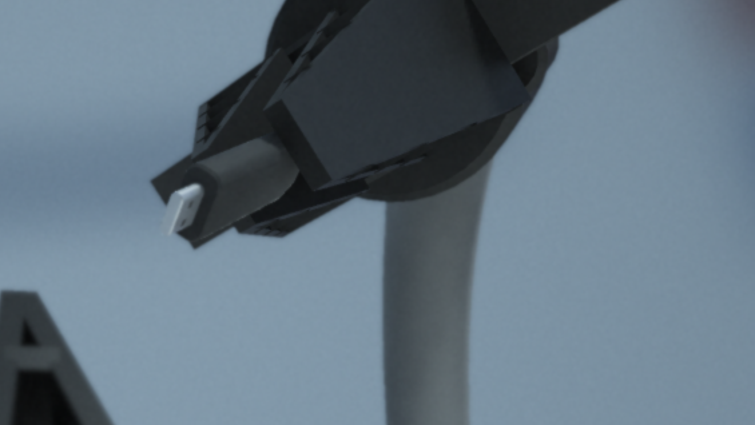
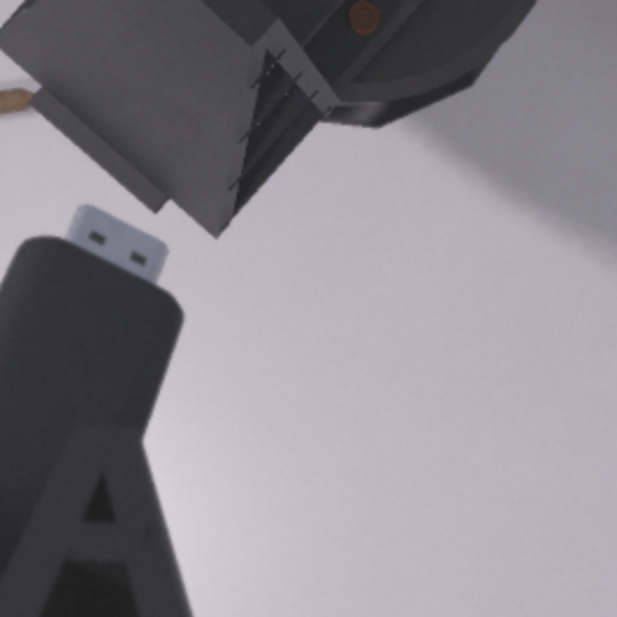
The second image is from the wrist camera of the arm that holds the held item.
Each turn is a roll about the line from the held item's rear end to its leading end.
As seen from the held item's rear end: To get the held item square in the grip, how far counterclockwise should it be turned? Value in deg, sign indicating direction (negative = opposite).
32
